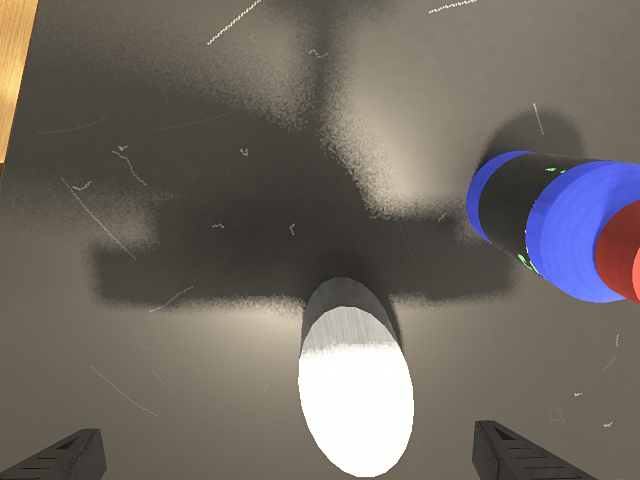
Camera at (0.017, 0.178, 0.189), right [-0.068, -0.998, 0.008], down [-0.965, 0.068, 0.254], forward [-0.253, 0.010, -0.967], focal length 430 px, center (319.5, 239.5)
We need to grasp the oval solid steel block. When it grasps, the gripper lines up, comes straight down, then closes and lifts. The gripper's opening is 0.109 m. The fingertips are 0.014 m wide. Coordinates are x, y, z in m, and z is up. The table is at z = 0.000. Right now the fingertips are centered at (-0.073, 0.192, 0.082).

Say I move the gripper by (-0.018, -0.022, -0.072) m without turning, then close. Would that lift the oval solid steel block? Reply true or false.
true

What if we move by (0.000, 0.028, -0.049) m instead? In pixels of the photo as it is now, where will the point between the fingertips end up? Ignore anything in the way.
(227, 363)
